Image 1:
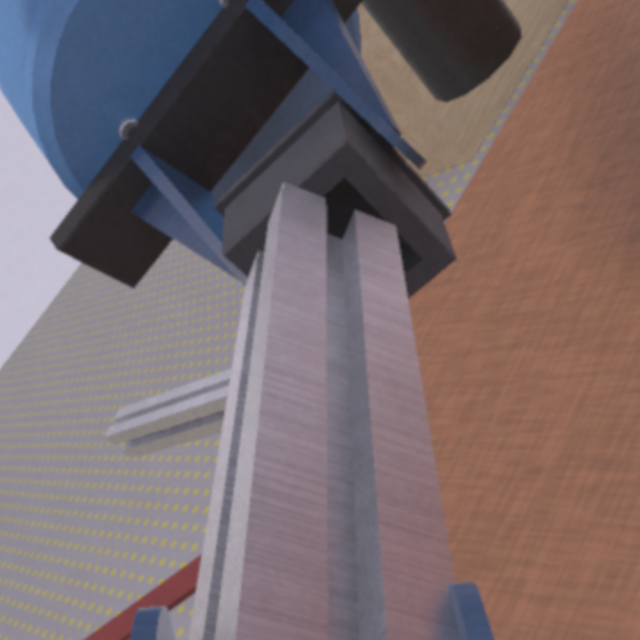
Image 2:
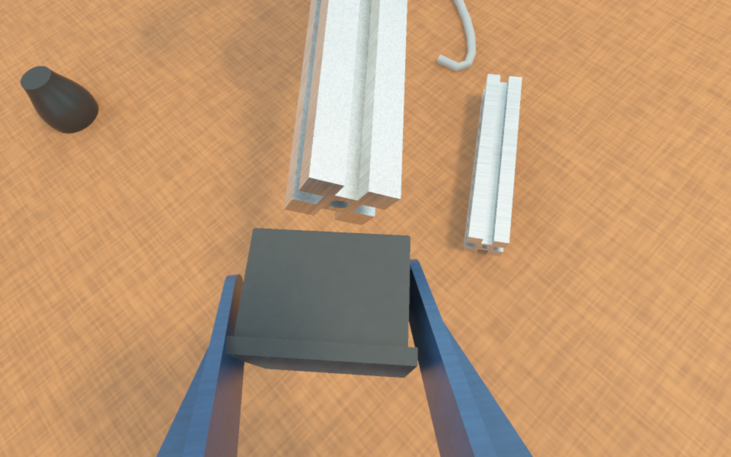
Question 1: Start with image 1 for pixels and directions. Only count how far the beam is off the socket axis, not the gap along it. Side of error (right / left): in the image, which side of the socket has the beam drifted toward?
Left
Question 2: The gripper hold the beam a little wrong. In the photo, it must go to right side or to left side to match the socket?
Right side
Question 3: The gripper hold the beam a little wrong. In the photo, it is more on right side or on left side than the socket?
Left side
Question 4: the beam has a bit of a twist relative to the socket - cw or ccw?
ccw
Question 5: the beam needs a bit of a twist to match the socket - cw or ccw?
cw
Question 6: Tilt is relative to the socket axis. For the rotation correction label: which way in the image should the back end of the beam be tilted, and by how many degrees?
Right, 2.3°
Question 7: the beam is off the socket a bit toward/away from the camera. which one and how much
toward, 5.2 mm
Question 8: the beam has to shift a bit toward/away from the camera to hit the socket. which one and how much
away, 5.2 mm
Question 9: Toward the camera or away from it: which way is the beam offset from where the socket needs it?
Toward
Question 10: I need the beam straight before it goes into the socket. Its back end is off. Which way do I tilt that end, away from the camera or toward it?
Away from the camera.
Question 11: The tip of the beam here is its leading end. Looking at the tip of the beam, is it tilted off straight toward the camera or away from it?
Away
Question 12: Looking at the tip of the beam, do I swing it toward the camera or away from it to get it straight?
Toward
